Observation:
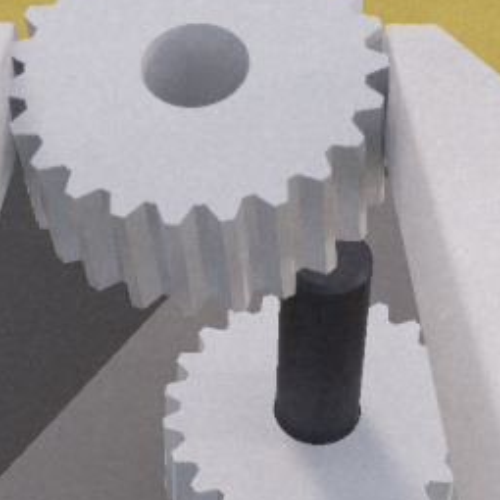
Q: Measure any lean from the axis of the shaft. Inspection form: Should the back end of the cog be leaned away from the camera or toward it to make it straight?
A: The back end should be leaned 8° away from the camera.

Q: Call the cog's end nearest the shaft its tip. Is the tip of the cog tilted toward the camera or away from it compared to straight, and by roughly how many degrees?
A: Away from the camera, 8°

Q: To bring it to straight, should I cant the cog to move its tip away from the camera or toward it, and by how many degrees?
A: Tip toward the camera, 8°

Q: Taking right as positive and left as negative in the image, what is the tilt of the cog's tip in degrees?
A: 4°

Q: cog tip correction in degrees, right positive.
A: -4

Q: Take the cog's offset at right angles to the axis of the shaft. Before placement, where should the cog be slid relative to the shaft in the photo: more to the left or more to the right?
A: It should be slid more to the right.
